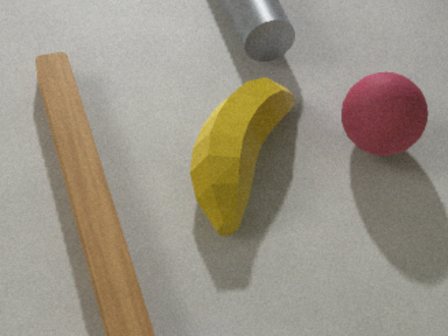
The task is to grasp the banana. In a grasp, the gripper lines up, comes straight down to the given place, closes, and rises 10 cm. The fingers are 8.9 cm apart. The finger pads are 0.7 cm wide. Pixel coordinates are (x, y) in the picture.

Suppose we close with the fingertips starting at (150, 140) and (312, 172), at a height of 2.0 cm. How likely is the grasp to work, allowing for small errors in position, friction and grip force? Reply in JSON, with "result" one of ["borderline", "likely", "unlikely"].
{"result": "borderline"}
